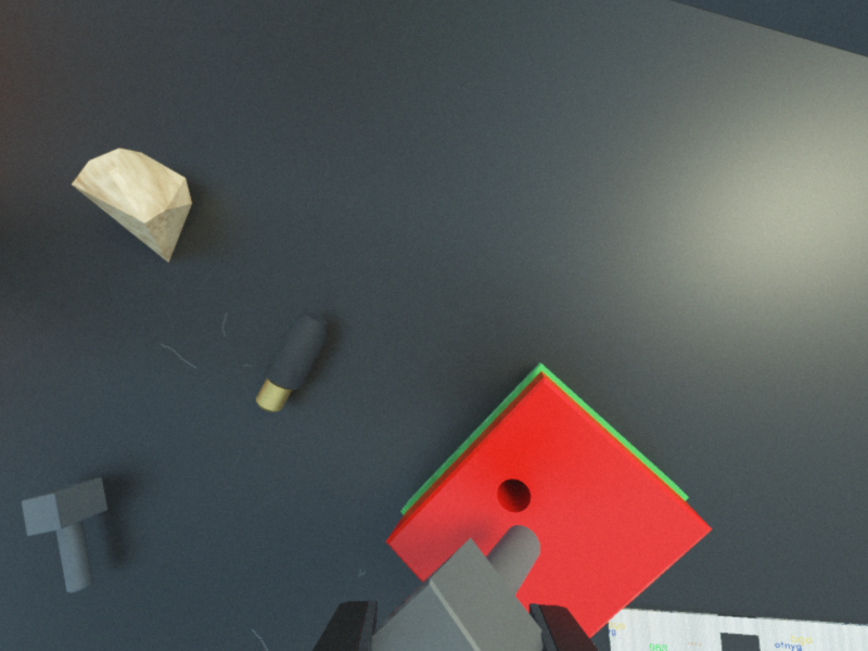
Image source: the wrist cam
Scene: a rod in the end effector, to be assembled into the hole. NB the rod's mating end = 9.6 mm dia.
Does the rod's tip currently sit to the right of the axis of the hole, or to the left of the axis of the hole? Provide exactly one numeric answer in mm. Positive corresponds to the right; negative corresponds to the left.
3.3
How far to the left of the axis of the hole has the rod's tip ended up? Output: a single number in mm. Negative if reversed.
-3.3
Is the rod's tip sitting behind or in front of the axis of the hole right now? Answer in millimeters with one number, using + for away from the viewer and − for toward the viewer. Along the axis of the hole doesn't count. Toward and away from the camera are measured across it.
5.9
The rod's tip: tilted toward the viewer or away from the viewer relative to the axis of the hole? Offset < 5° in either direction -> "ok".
ok
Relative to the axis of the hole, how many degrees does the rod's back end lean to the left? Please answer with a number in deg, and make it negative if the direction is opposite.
18
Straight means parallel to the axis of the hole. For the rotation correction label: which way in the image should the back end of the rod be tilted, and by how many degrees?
Right, 18°
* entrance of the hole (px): [513, 495]
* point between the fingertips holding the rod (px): [453, 611]
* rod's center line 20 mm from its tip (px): [495, 582]
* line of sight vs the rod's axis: 32°
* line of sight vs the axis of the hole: 21°
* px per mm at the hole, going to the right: 3.4
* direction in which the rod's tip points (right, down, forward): [0.51, 0.01, 0.86]
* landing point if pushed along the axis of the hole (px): [524, 516]
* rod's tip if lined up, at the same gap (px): [511, 517]
